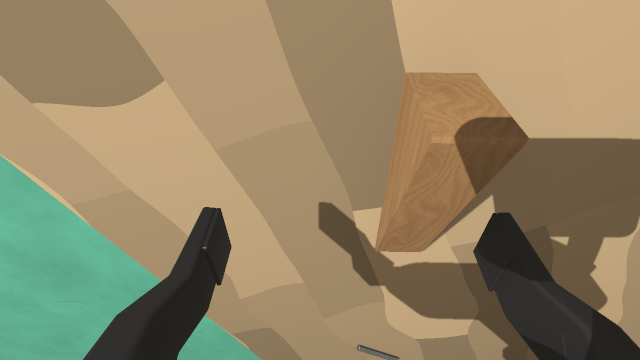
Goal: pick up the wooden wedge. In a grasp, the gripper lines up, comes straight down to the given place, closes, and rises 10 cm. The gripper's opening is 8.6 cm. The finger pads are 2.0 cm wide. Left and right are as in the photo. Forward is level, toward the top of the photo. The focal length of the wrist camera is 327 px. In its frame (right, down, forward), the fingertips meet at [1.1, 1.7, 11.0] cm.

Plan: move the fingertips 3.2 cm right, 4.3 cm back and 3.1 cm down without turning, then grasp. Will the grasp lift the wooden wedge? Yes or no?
Yes

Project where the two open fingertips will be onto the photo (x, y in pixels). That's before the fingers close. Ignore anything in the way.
[323, 236] and [497, 240]

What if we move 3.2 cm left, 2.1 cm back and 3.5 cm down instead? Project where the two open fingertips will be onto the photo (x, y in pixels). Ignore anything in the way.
[185, 197] and [371, 201]

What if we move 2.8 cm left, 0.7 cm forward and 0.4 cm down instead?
[141, 203] and [398, 208]

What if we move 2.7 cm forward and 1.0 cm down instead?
[217, 144] and [500, 149]

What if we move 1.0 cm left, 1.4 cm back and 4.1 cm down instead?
[231, 179] and [417, 182]

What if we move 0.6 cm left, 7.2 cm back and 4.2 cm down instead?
[257, 253] and [405, 256]

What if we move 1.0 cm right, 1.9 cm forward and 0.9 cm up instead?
[242, 209] and [550, 214]

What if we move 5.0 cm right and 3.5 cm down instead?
[365, 164] and [573, 168]
